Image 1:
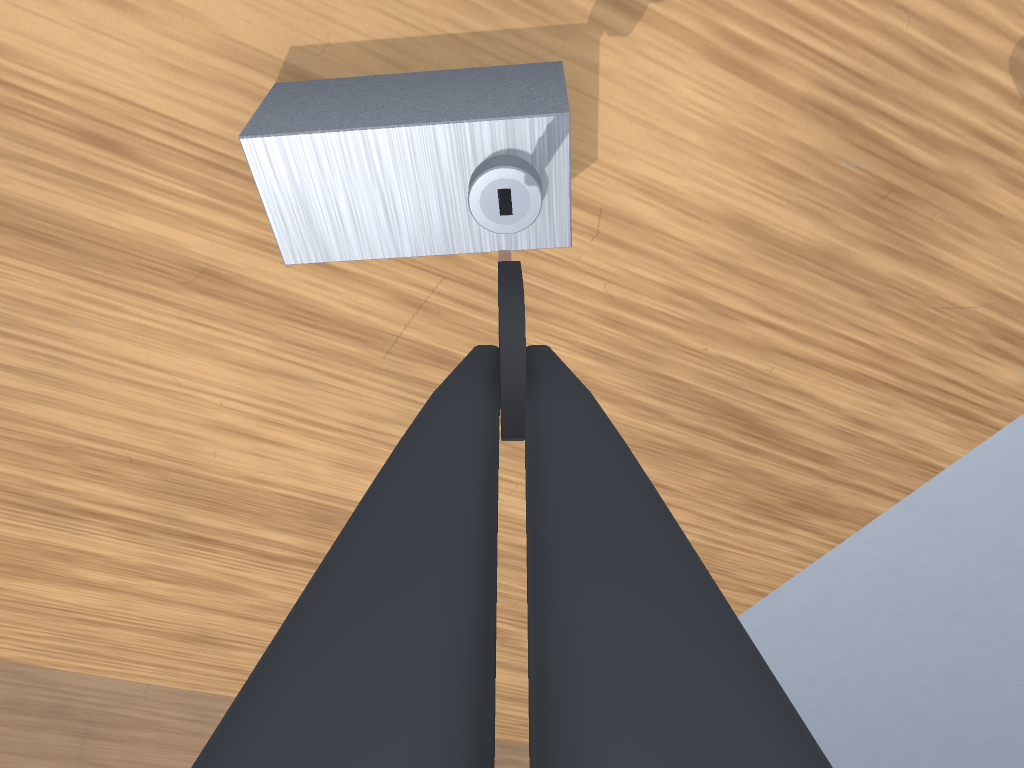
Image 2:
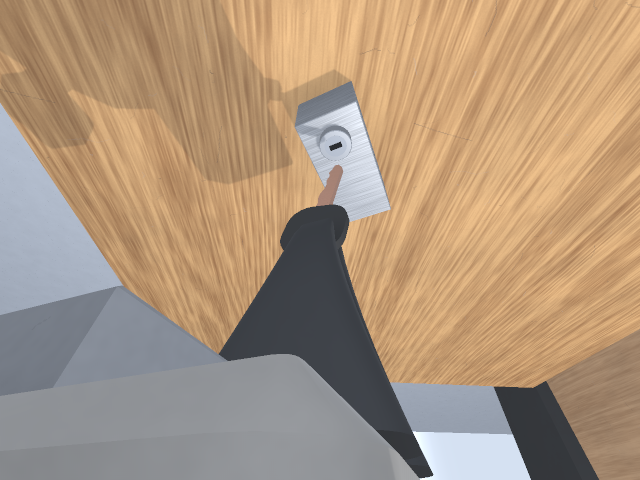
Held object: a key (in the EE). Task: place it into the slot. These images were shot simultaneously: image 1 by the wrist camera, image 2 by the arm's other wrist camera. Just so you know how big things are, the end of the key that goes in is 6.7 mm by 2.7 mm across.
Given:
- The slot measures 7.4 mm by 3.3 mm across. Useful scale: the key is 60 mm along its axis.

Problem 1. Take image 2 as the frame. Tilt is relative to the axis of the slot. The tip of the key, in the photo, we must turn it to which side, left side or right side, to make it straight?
left
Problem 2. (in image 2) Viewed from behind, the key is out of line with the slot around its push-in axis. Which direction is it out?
Clockwise
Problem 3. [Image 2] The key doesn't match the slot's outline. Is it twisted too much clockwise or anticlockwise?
clockwise
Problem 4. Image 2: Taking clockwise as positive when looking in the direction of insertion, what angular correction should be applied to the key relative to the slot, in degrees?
-4°
